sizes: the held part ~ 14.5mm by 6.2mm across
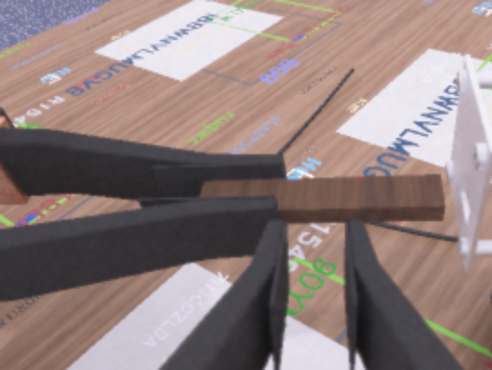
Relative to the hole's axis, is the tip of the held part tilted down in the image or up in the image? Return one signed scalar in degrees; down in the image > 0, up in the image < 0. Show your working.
Tip at [442, 197]
50 mm back along its center line: [283, 201]
If it were straight, that would be at [283, 200]
The difference has a component of 0.2 px down in the image
At about 3.13 px/mm, that's 0.2 / 3.13 = 0.1 mm
Its rear end leans asin(0.1 / 50) = 0° that way
Final answer: 0

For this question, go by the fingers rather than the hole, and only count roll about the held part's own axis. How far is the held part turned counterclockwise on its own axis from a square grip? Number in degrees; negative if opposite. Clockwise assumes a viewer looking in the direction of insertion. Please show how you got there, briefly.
Across its tip, its midline runs from [441, 204] to [443, 189]
Square in the fingers, that would run from [441, 204] to [443, 189]
So it's rolled about 0°
Final answer: 0

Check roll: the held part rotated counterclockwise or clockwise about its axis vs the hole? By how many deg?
2° clockwise

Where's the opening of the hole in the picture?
[465, 199]

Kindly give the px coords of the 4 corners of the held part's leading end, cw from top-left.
[441, 174], [445, 206], [443, 220], [439, 188]

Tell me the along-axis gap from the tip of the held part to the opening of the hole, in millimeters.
6.4

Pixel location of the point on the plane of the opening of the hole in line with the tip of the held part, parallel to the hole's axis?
[463, 196]
